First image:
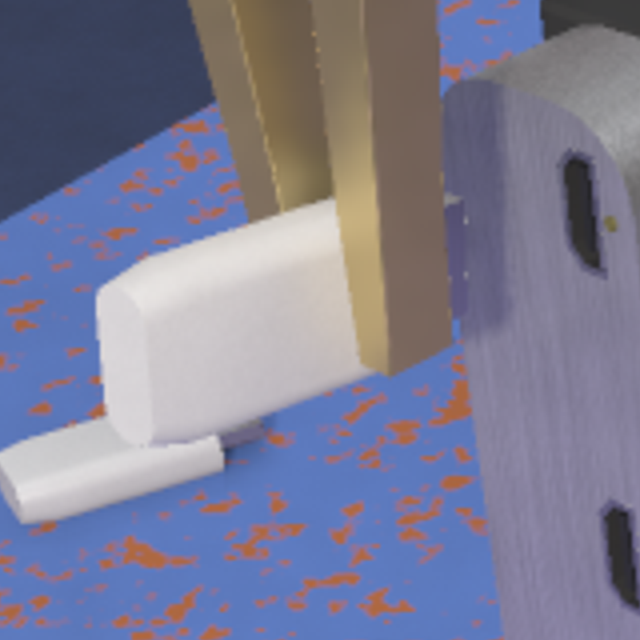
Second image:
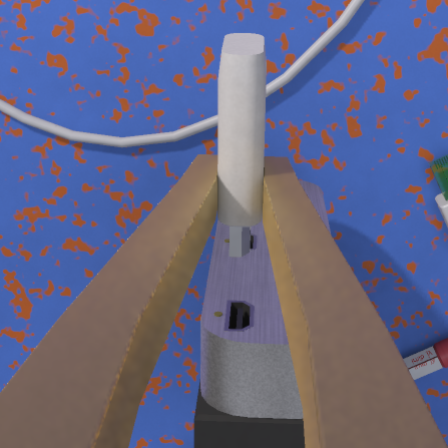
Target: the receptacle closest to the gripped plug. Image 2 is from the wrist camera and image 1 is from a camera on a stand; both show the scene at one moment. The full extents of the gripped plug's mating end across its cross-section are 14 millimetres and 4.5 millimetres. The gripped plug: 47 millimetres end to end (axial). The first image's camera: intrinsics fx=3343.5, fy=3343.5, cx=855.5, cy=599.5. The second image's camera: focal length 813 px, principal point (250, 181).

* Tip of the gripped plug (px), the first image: (454, 251)
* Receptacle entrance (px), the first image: (581, 211)
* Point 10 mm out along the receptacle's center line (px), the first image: (520, 242)
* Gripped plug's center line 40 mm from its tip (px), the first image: (174, 349)
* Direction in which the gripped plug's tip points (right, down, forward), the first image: [0.67, -0.33, 0.66]
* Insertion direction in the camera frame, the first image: [0.67, -0.43, 0.60]
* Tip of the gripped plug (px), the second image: (240, 242)
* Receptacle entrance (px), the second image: (239, 315)
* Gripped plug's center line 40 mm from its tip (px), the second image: (243, 74)
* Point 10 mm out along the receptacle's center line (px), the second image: (240, 277)
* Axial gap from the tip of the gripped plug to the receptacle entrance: 20.0 mm
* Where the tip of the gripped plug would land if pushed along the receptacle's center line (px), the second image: (238, 321)
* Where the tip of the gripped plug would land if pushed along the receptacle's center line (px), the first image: (580, 188)

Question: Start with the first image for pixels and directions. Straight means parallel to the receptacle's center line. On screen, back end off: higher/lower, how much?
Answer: Higher, 5.7°

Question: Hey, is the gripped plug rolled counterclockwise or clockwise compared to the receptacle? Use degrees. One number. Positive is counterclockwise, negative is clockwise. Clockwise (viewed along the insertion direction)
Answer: 0.0

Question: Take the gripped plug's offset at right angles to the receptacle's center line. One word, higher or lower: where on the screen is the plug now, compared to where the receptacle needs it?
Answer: higher

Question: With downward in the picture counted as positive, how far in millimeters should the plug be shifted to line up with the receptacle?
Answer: +2.5 mm

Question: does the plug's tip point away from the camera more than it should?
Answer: yes

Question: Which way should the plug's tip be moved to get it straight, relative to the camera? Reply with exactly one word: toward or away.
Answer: toward

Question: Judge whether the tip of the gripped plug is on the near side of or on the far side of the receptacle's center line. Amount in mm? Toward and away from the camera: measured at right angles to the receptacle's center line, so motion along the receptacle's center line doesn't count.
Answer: Near side, 1.8 mm

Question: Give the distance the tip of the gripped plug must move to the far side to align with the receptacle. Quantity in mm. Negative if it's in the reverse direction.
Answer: 1.8
